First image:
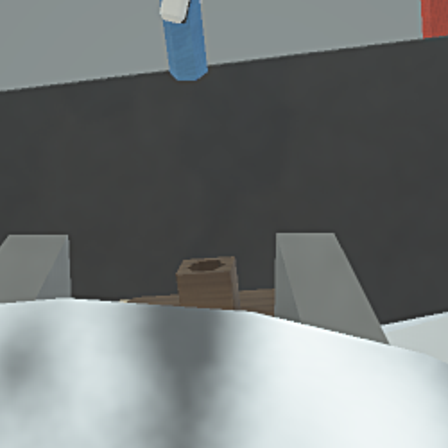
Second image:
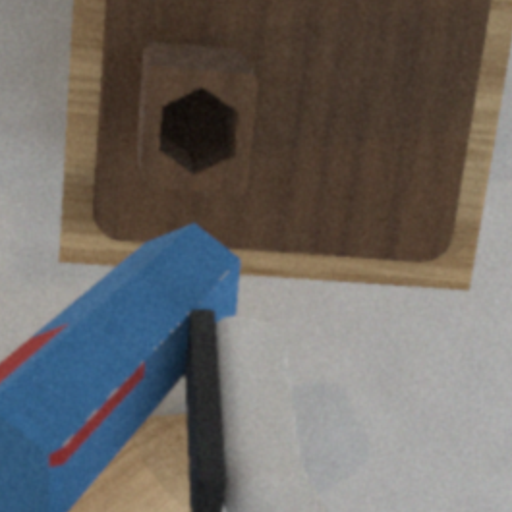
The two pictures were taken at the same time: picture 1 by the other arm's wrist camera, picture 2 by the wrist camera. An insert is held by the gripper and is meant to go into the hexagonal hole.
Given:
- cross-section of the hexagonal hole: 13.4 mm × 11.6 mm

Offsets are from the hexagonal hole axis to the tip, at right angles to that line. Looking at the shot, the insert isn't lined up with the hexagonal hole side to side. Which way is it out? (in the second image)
Left

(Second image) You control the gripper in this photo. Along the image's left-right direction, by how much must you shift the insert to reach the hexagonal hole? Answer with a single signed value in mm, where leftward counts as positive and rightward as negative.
-4.6 mm

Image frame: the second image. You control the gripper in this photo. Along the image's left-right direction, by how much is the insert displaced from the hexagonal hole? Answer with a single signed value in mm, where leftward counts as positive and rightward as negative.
+4.6 mm

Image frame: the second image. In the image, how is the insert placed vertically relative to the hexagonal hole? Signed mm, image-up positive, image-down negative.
-2.2 mm

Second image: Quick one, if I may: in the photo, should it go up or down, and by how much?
Up, 2.2 mm

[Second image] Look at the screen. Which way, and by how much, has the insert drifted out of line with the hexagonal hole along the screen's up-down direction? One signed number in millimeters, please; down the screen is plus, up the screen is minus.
+2.2 mm

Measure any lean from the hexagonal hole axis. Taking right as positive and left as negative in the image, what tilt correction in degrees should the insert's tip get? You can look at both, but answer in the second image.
-22°

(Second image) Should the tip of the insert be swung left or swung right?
It should be swung left.

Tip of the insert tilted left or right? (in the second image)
Right
